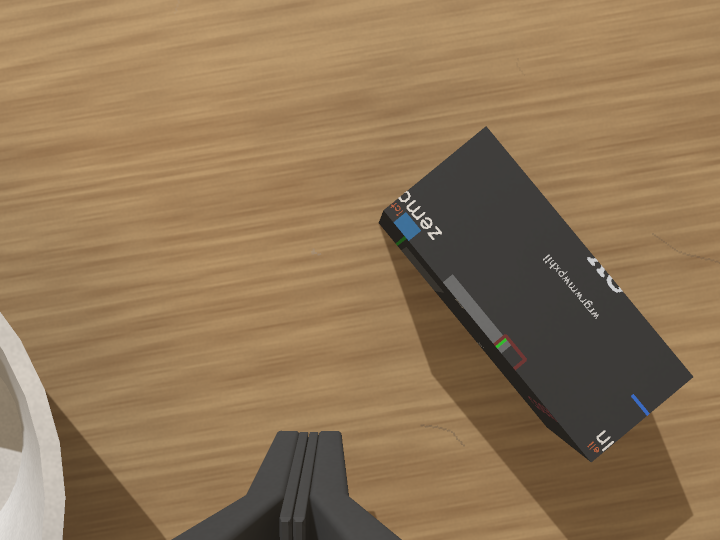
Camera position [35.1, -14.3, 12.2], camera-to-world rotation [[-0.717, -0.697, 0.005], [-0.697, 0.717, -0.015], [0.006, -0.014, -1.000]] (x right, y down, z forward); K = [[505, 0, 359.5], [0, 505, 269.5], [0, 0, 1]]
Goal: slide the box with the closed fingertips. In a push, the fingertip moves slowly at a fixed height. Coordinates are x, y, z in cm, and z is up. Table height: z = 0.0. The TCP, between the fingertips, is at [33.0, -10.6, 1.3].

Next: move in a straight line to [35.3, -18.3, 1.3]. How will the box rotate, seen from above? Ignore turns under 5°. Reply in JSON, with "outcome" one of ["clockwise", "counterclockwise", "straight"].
{"outcome": "clockwise"}
